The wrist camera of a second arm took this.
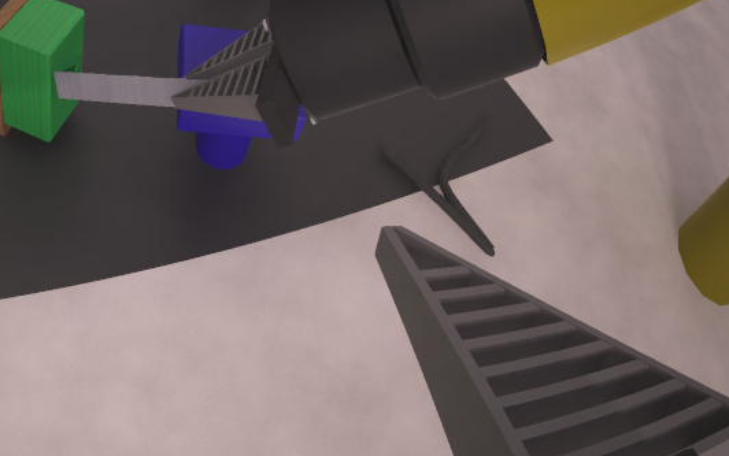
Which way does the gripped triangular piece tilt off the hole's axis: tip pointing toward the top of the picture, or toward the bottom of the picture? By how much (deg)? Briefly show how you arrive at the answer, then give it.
Tip at (59, 80)
50 mm back along its center line: (163, 87)
If it were straight, that would be at (158, 119)
The difference has a component of 31.4 px toward the top of the picture
At about 2.26 px/mm, that's 31.4 / 2.26 = 13.9 mm
Its tail end leans asin(13.9 / 50) = 16° that way, so its tip points toward the bottom of the picture
=> Down, 16°
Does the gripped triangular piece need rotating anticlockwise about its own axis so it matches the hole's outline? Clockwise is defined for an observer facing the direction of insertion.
Yes
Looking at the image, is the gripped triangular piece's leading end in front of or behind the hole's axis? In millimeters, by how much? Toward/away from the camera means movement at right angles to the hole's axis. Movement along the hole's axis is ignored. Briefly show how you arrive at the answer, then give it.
Tip at (59, 80), hole at (68, 77)
Gap along the axis ≈ 1.9 mm
Pushed straight in, it lands at (56, 79)
Its miss has a component of 10.7 px toward the viewer
Scale that way ≈ 0.69 px/mm
Offset = 10.7 / 0.69 = 15.5 mm
=> In front, 15.5 mm
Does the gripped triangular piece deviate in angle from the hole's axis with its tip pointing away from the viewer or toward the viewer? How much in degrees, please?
Away, 7°
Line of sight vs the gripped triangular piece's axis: 64°
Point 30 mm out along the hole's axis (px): (123, 99)
